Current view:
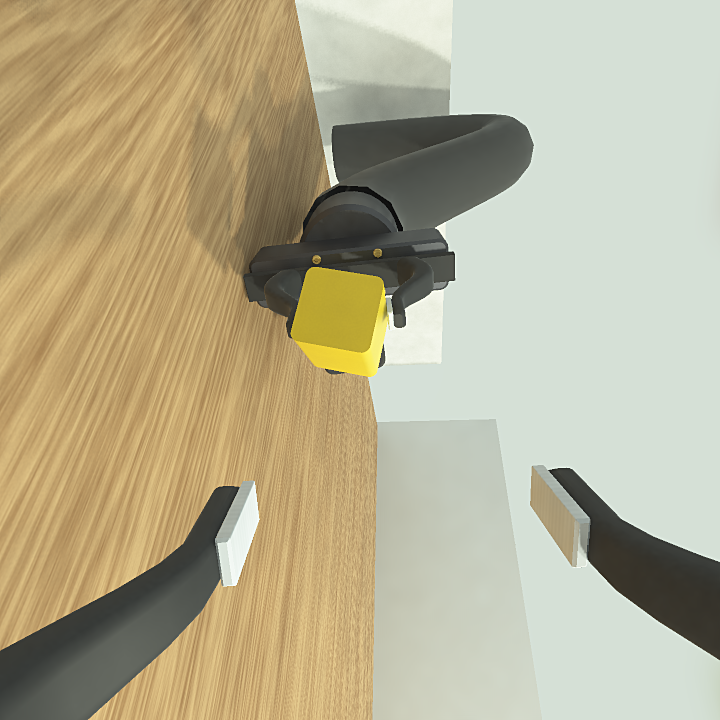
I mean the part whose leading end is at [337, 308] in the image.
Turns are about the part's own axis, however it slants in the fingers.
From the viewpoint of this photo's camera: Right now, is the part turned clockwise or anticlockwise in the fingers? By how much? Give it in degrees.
Clockwise, 16.8 degrees
